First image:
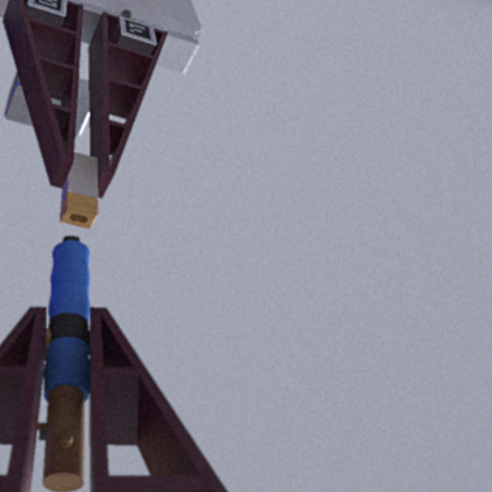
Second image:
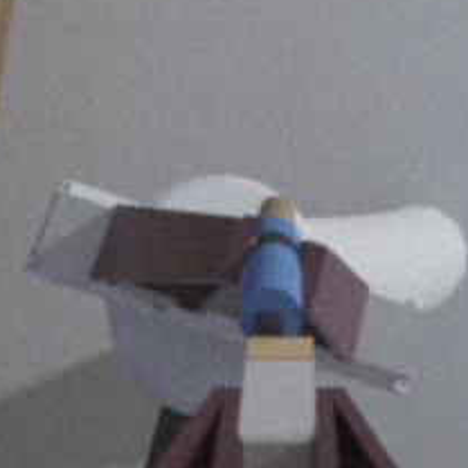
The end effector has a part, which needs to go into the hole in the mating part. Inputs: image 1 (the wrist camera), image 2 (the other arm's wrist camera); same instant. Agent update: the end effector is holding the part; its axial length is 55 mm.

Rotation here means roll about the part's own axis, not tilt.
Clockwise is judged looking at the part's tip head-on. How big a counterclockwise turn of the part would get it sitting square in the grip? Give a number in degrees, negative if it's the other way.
-4

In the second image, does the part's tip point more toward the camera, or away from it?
toward

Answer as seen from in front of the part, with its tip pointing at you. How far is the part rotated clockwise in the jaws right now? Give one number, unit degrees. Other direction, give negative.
-4
